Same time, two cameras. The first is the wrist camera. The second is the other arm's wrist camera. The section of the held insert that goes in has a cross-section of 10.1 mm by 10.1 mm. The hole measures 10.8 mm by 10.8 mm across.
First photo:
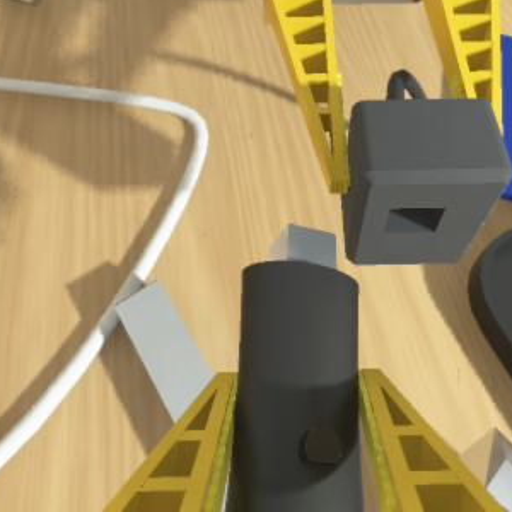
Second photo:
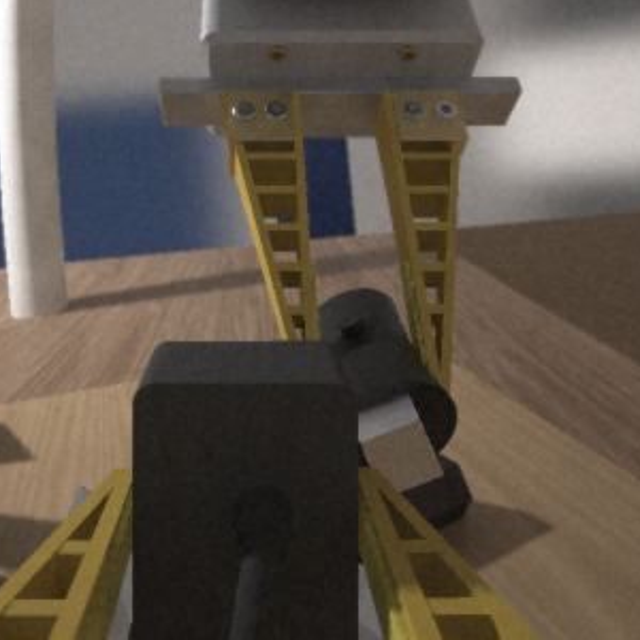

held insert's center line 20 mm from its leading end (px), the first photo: (299, 343)

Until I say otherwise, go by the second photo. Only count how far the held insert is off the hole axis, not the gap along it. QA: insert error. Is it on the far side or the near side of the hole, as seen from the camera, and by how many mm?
Far side, 9 mm

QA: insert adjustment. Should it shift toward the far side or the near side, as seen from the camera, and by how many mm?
Near side, 9 mm
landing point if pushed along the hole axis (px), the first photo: (301, 230)
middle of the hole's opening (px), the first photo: (413, 221)
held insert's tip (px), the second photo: (401, 459)
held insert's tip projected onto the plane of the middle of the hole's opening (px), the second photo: (404, 465)
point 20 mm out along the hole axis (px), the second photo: (256, 391)
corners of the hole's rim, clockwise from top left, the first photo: (390, 208), (446, 207), (434, 232), (383, 233)

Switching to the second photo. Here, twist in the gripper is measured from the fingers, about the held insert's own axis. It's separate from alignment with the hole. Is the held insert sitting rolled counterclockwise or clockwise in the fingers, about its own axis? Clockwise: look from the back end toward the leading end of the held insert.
clockwise

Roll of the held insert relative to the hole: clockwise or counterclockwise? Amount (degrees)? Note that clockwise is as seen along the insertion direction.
23° clockwise

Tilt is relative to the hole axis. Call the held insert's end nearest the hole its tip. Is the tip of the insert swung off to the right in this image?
No.

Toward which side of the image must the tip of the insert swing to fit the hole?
Right
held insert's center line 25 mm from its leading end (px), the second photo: (375, 386)
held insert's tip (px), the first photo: (302, 238)

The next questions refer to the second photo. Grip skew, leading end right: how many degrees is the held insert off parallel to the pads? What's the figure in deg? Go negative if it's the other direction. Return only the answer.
-2

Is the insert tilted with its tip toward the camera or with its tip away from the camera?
It's tilted 3° with its tip away from the camera.

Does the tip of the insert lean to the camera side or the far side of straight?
It leans to the far side, by 3°.

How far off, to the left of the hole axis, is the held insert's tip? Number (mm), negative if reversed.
-21

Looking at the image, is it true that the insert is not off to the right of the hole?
No
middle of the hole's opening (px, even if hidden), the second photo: (259, 444)

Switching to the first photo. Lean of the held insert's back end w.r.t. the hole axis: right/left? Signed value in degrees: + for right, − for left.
-2

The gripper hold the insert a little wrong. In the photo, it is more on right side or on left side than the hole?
Left side

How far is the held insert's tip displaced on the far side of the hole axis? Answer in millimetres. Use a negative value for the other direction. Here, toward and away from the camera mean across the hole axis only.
0
